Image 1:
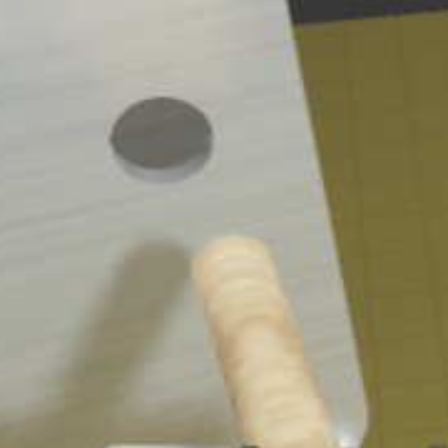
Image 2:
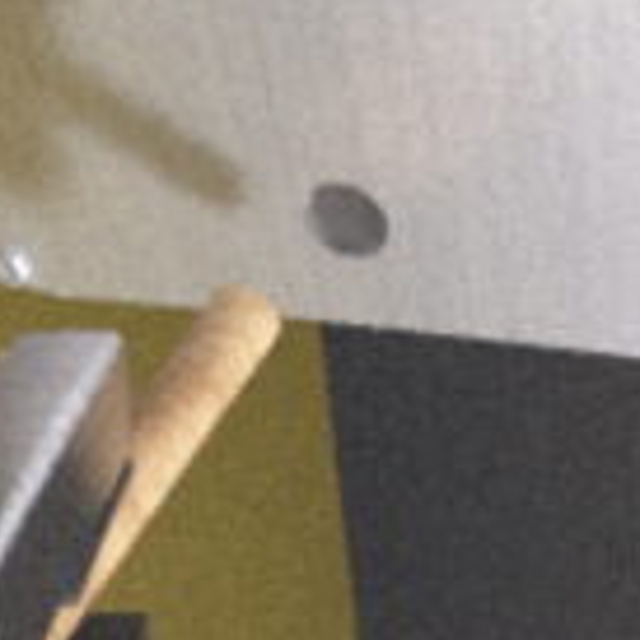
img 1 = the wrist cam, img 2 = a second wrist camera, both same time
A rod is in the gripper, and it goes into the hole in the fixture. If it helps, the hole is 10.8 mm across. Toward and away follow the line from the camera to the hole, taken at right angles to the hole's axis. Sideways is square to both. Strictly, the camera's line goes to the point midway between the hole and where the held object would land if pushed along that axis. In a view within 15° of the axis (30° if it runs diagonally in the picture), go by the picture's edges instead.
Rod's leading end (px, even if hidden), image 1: (230, 263)
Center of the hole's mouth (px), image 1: (162, 141)
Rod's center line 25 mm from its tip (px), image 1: (285, 425)
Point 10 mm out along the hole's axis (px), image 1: (179, 194)
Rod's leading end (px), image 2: (248, 311)
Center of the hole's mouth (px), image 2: (345, 221)
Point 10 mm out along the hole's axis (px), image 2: (311, 270)
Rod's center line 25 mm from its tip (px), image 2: (139, 458)
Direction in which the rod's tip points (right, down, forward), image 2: [0.39, -0.70, 0.60]
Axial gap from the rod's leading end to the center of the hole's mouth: 15 mm
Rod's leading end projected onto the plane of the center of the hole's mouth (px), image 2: (300, 237)
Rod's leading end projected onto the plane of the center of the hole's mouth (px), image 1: (203, 184)
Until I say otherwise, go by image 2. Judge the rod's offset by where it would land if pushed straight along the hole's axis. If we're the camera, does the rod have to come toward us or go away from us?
toward us
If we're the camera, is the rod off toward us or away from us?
away from us
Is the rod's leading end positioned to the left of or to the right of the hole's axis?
Left
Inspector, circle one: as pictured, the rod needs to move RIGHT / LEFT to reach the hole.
Right
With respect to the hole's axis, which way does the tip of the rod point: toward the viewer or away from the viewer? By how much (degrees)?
Toward, 1 degree
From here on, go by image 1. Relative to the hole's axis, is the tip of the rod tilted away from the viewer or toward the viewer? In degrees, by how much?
Toward, 2 degrees
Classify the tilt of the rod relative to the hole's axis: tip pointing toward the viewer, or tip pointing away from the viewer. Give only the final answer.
Toward
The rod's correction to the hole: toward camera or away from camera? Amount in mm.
Toward camera, 7 mm.
